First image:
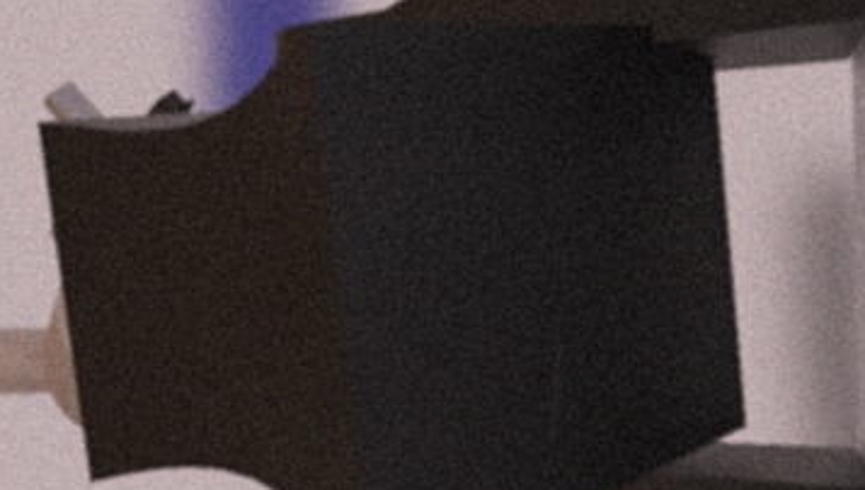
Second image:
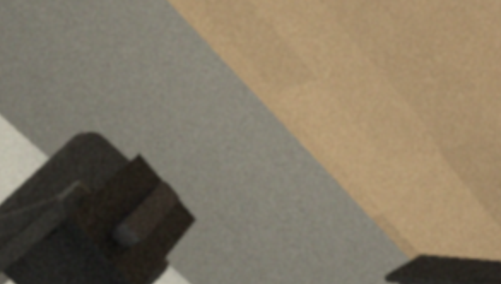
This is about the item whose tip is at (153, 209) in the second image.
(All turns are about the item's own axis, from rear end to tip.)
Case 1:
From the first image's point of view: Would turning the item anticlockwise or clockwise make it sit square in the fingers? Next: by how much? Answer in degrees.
Clockwise, 7 degrees
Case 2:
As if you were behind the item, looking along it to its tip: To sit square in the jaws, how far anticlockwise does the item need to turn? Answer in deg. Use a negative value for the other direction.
-7
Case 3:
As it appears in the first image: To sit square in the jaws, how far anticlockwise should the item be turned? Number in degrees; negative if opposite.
-7
